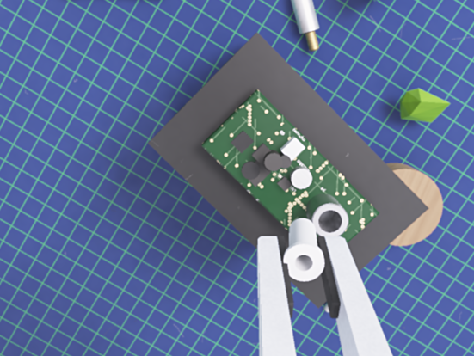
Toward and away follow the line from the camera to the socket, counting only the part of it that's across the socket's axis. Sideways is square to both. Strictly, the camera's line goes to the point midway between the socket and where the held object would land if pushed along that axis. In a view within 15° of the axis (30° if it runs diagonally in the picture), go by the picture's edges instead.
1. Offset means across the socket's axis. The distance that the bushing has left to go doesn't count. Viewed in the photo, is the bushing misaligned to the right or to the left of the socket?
Left
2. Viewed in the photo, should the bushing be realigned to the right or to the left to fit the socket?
Right
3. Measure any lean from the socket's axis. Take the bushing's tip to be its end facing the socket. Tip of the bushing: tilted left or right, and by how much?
Right by 8.4°
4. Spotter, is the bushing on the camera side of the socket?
Yes
